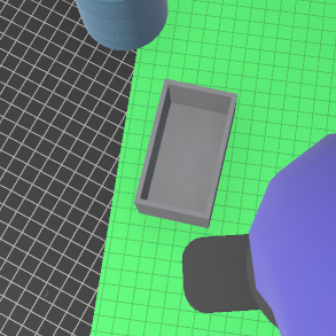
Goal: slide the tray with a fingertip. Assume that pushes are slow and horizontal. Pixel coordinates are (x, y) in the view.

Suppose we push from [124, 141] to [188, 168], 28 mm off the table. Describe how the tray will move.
It slides, and turns counterclockwise by about 25° (seen from above).
